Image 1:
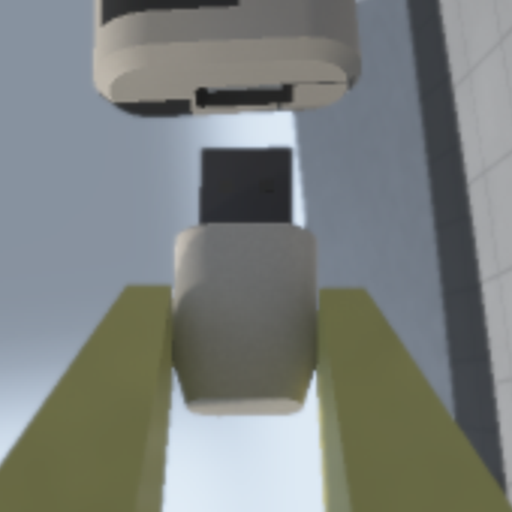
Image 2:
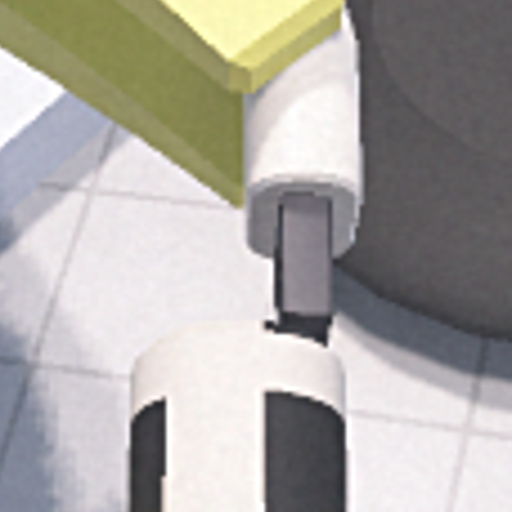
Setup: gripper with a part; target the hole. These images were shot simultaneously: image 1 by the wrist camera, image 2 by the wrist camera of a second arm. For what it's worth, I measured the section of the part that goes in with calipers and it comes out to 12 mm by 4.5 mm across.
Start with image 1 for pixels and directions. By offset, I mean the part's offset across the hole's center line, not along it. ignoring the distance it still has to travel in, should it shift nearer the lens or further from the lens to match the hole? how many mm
nearer the lens, 4 mm
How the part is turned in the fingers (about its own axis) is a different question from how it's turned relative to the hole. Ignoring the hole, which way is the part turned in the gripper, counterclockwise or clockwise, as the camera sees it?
It's turned counterclockwise in the gripper.
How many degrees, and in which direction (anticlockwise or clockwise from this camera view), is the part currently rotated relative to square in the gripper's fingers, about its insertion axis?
3°, anticlockwise
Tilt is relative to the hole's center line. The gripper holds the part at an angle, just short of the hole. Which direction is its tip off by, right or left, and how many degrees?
Right, 3 degrees
